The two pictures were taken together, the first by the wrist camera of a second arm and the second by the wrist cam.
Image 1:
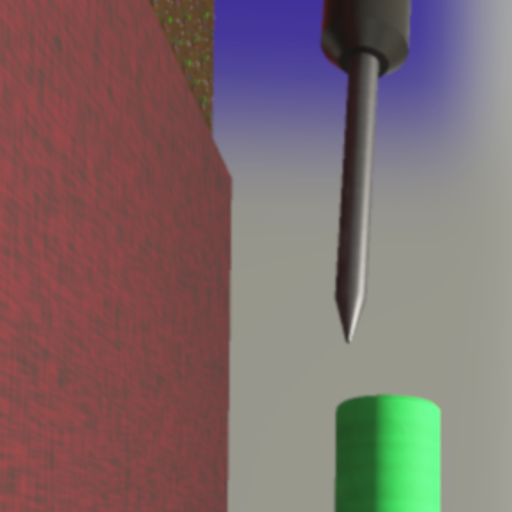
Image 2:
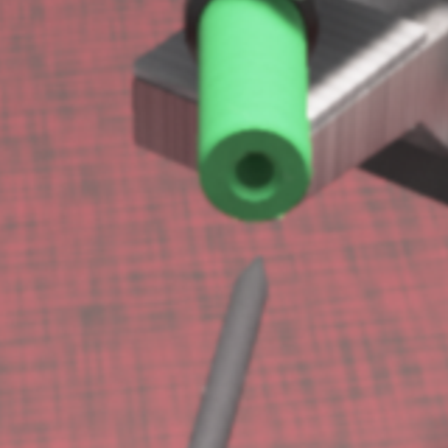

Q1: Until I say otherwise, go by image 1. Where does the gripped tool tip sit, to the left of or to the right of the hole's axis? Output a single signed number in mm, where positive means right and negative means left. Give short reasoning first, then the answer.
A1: Tip at (348, 342), hole at (388, 406)
Gap along the axis ≈ 6.5 mm
Pushed straight in, it lands at (347, 405)
Its miss has a component of 40.7 px left
Scale that way ≈ 10.17 px/mm
Offset = 40.7 / 10.17 = 4.0 mm
Answer: -4.0

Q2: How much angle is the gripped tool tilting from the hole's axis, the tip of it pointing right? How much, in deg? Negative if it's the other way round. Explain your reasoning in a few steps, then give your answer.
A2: Tip at (348, 342)
30 mm back along its center line: (362, 86)
If it were straight, that would be at (351, 57)
The difference has a component of 10.5 px right
At about 9.66 px/mm, that's 10.5 / 9.66 = 1.1 mm
Its back end leans asin(1.1 / 30) = 2° that way, so its tip points left
Answer: -2

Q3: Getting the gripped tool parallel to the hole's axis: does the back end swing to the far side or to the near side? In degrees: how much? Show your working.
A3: Tip at (348, 342)
30 mm back along its center line: (362, 86)
If it were straight, that would be at (351, 57)
The difference has a component of 24.8 px to the far side
At about 4.89 px/mm, that's 24.8 / 4.89 = 5.1 mm
Its back end leans asin(5.1 / 30) = 10° that way, so its tip points to the near side
Answer: near side, 10 deg

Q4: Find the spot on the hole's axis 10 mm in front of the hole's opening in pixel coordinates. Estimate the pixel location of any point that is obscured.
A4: (388, 309)

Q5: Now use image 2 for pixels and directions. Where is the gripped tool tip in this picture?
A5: (260, 256)

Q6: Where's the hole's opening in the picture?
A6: (254, 175)

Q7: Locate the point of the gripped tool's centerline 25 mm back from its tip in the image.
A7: (211, 431)

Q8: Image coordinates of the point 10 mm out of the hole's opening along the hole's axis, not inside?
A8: (256, 241)

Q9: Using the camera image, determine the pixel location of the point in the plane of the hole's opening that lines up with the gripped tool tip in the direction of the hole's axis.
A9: (259, 214)
